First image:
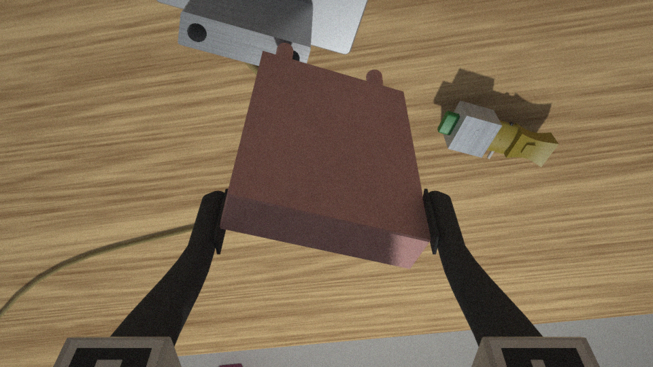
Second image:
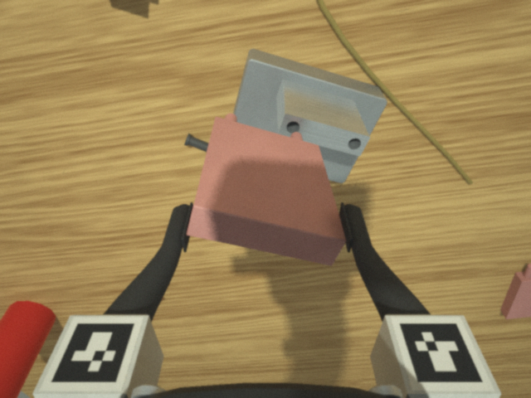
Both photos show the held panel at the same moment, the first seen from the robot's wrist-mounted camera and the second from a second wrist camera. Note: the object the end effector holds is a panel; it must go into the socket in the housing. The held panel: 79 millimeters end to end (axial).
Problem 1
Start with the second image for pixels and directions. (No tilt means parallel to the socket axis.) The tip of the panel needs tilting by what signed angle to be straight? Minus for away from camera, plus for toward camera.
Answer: +4°
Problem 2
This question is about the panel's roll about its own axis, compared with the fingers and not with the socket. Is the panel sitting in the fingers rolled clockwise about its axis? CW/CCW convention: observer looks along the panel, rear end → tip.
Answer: yes
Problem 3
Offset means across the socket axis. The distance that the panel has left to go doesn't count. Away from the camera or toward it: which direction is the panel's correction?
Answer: Away from the camera.
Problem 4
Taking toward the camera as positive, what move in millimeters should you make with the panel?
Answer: -10.0 mm
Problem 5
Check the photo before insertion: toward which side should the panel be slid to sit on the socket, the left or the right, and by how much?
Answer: The right, 28.6 mm
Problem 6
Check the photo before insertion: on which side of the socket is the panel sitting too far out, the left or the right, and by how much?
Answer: The left, 28.6 mm
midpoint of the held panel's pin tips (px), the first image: (330, 63)
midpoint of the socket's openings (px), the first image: (244, 45)
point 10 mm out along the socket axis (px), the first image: (240, 58)
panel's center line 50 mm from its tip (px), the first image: (327, 153)
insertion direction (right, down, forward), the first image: [0.00, -0.63, 0.77]
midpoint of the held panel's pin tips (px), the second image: (264, 127)
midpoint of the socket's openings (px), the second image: (324, 135)
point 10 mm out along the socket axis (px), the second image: (326, 146)
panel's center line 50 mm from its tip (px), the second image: (265, 185)
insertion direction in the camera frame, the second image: [0.00, -0.63, 0.77]
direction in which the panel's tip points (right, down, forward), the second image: [-0.02, -0.58, 0.81]
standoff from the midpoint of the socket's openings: 2.0 mm
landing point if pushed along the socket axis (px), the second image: (264, 125)
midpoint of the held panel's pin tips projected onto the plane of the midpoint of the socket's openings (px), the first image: (330, 60)
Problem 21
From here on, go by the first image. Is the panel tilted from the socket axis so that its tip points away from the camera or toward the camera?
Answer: toward
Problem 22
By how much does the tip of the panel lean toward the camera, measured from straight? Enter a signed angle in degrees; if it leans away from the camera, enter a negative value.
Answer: 4°
